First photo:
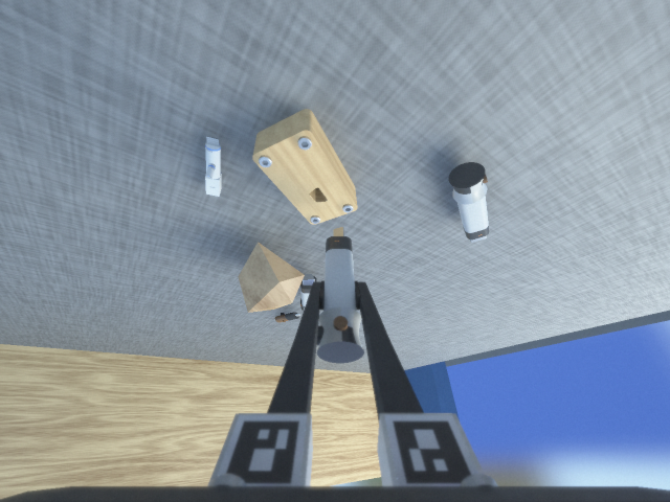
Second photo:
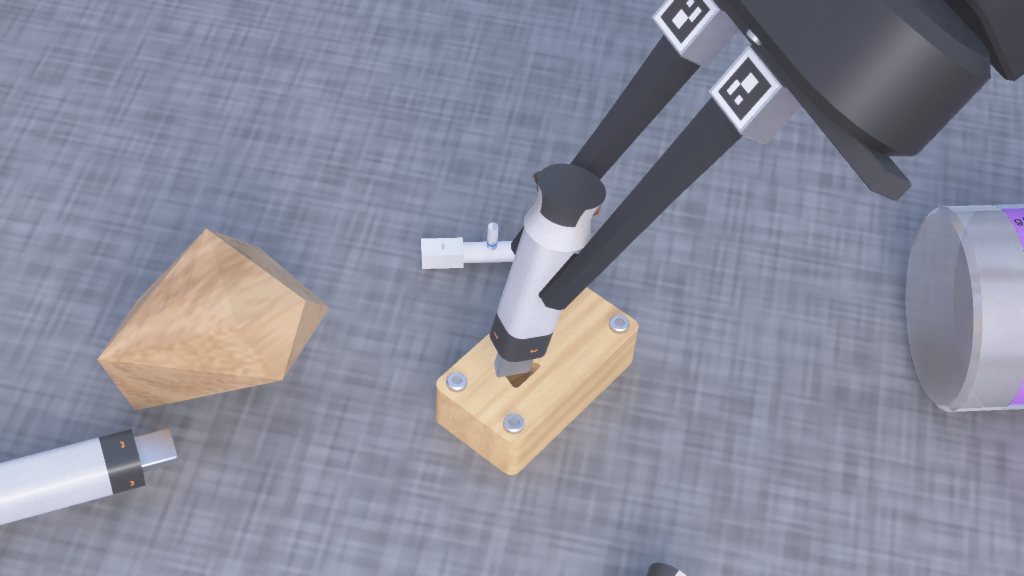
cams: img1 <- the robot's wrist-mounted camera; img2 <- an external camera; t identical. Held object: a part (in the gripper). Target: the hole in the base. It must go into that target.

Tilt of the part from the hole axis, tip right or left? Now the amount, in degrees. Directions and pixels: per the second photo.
10 degrees left
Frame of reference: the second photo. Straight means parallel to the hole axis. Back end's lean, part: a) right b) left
a
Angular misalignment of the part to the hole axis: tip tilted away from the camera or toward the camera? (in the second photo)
Toward
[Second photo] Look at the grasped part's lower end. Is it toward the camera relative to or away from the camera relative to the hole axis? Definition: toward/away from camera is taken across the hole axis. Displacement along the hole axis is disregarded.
Toward
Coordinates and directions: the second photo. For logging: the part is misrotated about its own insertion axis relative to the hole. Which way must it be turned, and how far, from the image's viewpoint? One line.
counterclockwise 26 degrees
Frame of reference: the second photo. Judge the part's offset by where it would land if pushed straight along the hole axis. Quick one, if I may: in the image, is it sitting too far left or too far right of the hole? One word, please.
left
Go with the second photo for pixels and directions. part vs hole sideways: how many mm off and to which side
3.4 mm, left
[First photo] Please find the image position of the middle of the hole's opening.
(317, 196)
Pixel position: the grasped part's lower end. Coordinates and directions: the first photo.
(338, 233)
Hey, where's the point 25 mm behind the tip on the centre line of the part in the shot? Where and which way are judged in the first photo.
(339, 265)
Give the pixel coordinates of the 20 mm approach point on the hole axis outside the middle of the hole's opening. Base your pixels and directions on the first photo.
(318, 222)
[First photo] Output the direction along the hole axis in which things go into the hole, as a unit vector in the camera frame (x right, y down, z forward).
[-0.04, -0.84, 0.54]
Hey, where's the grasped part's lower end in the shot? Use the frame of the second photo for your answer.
(509, 367)
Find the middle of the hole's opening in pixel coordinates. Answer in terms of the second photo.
(520, 370)
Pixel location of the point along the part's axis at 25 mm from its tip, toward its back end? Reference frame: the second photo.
(529, 309)
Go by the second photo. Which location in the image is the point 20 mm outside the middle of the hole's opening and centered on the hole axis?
(524, 331)
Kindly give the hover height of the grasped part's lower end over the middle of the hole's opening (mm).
20.9
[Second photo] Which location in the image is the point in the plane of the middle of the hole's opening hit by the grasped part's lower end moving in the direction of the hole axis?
(505, 407)
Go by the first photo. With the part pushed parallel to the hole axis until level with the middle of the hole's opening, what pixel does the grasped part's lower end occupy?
(336, 207)
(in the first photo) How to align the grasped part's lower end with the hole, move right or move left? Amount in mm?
11.3 mm left
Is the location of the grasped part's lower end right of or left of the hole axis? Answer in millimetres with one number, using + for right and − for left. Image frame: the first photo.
11.3
